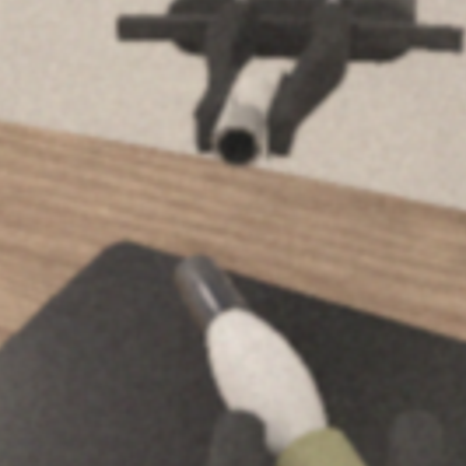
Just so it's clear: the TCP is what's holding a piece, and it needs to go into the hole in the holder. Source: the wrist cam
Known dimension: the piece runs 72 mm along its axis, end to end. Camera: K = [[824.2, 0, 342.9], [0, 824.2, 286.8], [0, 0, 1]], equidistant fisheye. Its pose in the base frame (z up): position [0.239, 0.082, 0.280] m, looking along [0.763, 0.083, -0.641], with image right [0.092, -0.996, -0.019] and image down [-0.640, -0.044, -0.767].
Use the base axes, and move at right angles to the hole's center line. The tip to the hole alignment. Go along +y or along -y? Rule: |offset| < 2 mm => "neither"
neither

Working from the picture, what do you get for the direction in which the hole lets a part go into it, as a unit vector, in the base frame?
[1.00, 0.06, -0.06]

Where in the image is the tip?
(196, 273)

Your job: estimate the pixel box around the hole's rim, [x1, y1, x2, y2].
[216, 128, 257, 166]

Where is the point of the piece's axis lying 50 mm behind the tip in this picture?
(299, 439)

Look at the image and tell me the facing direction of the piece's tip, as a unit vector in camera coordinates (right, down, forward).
[-0.46, -0.54, 0.71]

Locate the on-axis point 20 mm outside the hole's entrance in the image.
(224, 185)

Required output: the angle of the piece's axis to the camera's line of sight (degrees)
37.9°

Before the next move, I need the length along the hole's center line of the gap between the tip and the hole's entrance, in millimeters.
56.6 mm

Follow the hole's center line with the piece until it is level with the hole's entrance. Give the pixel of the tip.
(236, 147)
